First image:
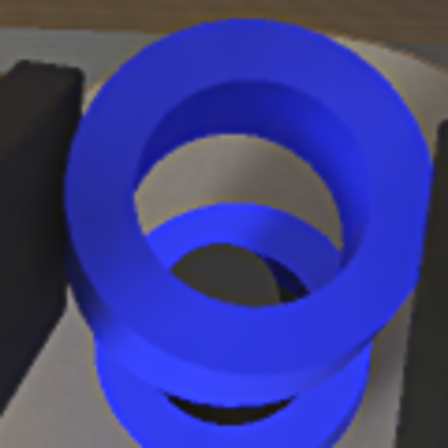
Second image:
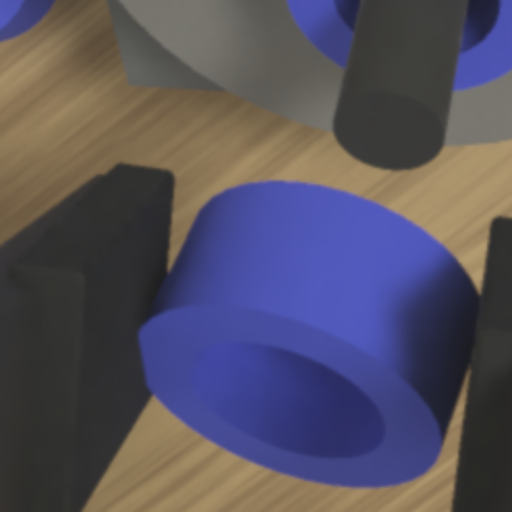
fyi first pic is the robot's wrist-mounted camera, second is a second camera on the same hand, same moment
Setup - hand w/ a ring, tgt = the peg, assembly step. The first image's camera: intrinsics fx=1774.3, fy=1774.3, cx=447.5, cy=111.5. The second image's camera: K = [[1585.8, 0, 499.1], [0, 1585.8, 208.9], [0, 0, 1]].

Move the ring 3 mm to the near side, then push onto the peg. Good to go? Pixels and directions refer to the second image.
Not yet. Tilt the ring's back end 9° right and 5° to the near side, pivoting on its leading end. Then make that move, and slide it straight on.
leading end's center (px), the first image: (235, 237)
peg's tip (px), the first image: (218, 301)
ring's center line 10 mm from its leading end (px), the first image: (248, 206)
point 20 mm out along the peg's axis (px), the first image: (201, 260)
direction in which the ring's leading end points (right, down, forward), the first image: [-0.22, 0.32, 0.92]
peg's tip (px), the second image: (388, 132)
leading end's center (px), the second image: (337, 279)
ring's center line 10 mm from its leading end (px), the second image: (303, 362)
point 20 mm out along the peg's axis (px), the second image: (358, 282)
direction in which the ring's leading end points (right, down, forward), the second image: [0.27, -0.76, 0.59]
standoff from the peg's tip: 18 mm
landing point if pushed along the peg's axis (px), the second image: (365, 147)
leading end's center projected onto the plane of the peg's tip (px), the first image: (247, 276)
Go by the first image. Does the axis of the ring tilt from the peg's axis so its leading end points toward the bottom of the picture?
yes
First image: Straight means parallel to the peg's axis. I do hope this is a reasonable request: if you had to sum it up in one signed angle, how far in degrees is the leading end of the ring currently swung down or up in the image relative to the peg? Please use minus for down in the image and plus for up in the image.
-3°
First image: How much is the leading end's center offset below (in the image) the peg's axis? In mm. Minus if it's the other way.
-3
